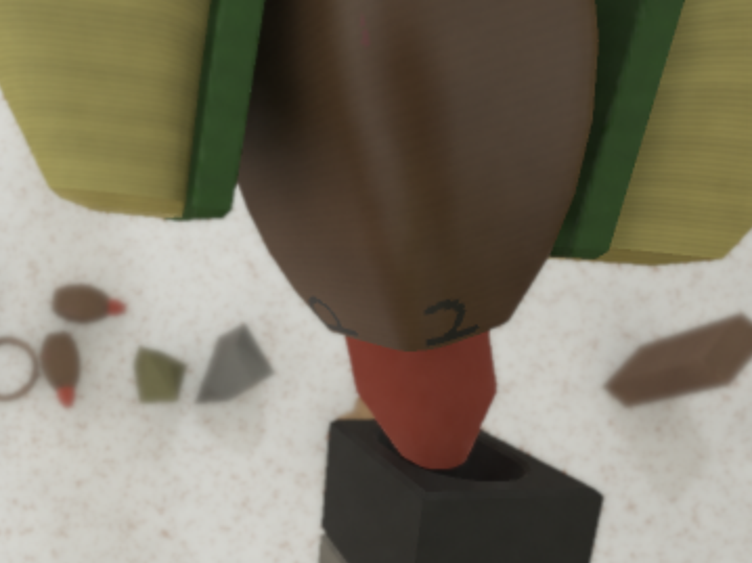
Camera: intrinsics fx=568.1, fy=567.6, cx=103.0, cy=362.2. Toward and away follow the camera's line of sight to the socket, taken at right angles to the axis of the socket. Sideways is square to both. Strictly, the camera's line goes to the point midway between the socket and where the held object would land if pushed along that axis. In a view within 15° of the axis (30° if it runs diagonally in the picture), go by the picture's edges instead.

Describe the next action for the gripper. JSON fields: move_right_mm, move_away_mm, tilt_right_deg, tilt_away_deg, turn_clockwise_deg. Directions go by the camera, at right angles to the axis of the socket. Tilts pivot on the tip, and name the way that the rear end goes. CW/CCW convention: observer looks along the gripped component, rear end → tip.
{"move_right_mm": 0.8, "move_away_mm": 4.2, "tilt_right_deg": 13, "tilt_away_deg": 9, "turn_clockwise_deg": 8}
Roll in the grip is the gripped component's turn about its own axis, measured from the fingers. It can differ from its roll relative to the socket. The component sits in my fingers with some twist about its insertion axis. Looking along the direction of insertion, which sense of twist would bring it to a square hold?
Clockwise
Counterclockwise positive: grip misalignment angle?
+8°
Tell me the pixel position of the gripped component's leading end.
(432, 454)
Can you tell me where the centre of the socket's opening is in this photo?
(444, 448)
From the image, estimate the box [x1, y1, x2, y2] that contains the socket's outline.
[376, 423, 524, 479]
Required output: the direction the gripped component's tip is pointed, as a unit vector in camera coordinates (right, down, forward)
[0.29, 0.93, 0.23]
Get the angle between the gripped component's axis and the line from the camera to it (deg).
62
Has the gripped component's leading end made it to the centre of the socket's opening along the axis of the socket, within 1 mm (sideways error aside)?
Yes
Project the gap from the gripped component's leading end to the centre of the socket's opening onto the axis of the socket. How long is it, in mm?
0.8 mm
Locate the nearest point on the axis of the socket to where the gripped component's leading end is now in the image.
(446, 438)
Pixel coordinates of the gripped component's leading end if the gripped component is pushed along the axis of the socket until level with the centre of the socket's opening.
(430, 464)
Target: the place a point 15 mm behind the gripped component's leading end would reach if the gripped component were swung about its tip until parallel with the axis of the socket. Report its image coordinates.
(458, 248)
